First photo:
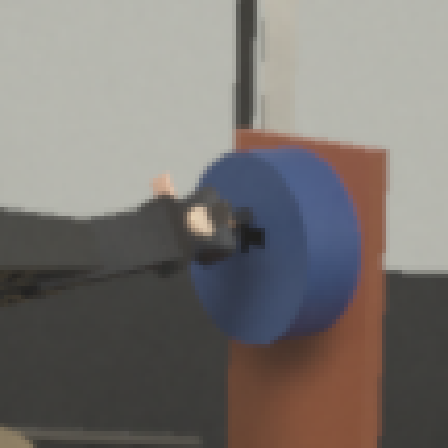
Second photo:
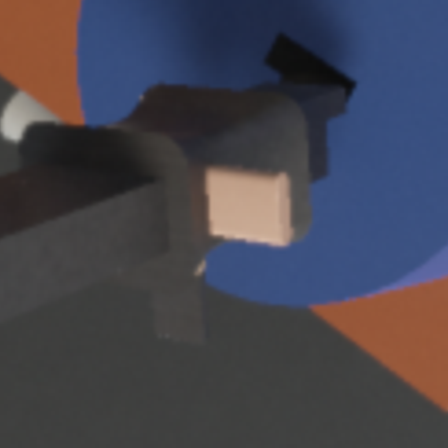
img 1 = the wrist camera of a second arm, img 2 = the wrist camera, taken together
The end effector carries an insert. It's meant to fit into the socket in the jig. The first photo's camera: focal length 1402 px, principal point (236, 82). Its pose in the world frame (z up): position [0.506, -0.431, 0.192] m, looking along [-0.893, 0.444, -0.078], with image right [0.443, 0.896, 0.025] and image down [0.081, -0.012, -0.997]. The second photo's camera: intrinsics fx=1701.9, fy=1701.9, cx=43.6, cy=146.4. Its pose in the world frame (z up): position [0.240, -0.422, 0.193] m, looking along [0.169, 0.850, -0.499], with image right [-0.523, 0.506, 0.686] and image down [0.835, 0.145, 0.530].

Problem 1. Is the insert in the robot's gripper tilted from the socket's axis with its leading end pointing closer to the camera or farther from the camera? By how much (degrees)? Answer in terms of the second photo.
Closer, 8°
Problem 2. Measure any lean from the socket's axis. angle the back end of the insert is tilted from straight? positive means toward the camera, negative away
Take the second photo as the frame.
-8°
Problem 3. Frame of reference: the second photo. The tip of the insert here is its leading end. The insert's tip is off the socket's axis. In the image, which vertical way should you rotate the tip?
Down
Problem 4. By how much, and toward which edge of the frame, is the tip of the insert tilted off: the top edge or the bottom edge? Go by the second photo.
10° toward the top edge
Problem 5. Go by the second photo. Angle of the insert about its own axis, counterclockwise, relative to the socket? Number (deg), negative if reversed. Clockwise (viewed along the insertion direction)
28
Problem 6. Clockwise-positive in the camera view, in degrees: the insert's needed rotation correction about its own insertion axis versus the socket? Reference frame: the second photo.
28°
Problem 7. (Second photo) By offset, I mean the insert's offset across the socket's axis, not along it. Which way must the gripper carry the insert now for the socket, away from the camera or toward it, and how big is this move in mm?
Away from the camera, 3.1 mm.
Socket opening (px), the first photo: (252, 235)
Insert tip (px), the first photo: (241, 219)
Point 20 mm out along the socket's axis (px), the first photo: (174, 245)
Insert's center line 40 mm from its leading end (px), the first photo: (106, 247)
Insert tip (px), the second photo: (310, 128)
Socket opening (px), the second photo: (294, 100)
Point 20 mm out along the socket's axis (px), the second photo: (154, 104)
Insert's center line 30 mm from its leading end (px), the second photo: (40, 229)
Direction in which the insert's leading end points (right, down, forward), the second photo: [0.69, -0.22, 0.69]
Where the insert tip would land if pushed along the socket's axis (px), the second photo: (331, 127)
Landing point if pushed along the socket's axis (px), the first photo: (253, 217)
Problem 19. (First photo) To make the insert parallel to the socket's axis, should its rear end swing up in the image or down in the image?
Up
